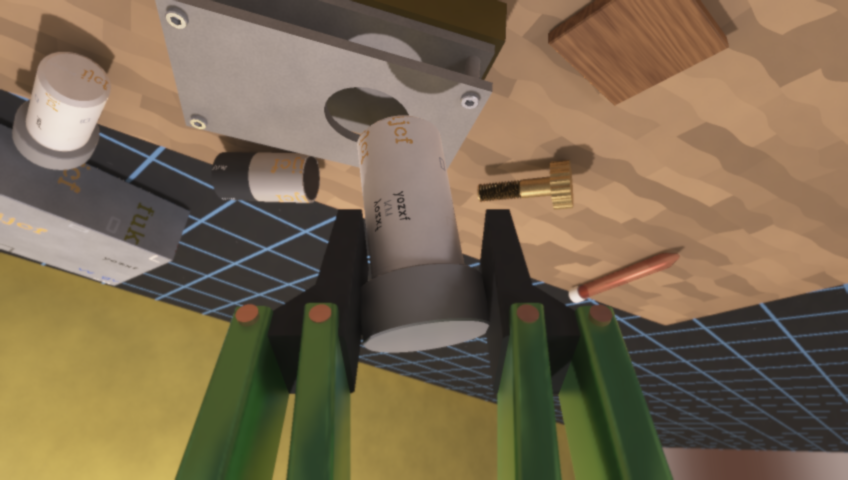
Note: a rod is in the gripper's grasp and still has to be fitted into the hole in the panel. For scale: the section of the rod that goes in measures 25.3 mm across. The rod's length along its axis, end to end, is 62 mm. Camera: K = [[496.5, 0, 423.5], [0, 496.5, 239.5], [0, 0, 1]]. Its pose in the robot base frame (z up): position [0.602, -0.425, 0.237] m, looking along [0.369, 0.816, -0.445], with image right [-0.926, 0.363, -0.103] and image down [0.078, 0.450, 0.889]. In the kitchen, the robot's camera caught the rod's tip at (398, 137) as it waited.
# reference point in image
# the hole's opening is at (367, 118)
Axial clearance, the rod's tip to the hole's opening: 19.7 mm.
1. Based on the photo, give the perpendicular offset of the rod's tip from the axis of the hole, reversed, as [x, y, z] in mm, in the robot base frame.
[19.1, 9.9, 0.0]
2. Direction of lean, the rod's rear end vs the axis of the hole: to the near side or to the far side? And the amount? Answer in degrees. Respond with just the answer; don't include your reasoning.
Far side, 1 degree
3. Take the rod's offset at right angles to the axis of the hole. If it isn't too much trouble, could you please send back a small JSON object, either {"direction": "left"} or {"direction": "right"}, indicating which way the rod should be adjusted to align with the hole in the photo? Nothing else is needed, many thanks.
{"direction": "left"}
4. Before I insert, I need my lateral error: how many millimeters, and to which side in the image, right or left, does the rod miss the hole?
10.9 mm, right
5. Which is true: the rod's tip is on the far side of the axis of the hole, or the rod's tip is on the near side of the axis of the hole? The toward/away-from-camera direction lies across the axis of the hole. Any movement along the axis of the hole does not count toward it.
Near side
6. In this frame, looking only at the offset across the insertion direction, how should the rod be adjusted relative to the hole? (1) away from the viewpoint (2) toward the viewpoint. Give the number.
1
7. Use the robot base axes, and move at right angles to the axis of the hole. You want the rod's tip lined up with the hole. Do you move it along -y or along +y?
+y
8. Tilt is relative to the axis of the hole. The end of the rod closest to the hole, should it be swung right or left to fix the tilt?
It should be swung right.
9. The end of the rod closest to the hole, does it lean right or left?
It leans left.
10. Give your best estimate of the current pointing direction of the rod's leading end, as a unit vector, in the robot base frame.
[0.20, -0.15, -0.97]
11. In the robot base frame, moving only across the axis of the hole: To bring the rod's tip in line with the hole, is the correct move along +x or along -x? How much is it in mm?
+x, 19.1 mm
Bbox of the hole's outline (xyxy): [324, 87, 410, 145]
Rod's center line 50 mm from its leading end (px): (421, 293)
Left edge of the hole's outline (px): (324, 109)
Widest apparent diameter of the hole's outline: 88 px
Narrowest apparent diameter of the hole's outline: 56 px
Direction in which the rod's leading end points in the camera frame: [-0.14, -0.91, 0.38]
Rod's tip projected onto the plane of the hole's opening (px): (406, 88)
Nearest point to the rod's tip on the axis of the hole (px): (358, 164)
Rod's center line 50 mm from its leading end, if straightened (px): (374, 290)
